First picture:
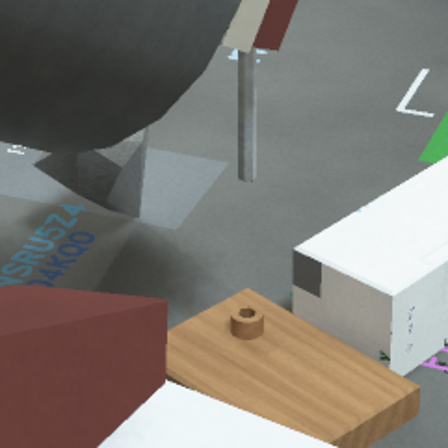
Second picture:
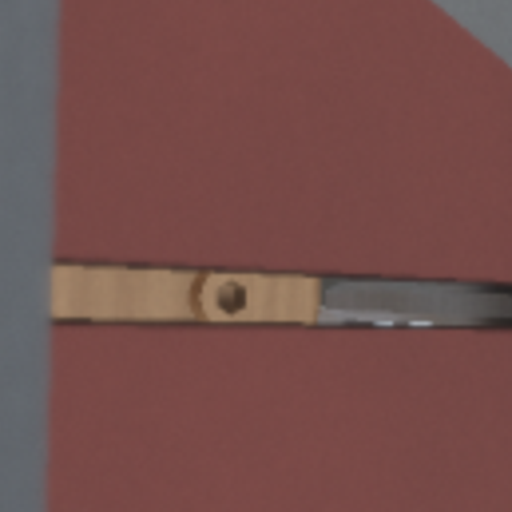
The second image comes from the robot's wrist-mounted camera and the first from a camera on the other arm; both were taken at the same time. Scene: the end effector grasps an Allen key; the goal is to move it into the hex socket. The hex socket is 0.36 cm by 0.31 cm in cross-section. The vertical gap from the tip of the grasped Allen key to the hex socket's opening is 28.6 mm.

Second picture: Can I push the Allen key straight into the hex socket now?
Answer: Yes. It's lined up and straight, so slide it straight in.
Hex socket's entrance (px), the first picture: (247, 313)
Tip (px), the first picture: (247, 178)
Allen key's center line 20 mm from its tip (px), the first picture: (247, 77)
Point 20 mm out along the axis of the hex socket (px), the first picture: (246, 220)
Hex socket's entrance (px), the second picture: (231, 297)
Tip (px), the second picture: (339, 300)
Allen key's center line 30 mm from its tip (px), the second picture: (488, 305)
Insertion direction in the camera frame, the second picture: [-0.48, -0.03, 0.88]
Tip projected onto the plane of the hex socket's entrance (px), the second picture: (232, 297)
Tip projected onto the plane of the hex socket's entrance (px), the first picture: (247, 312)
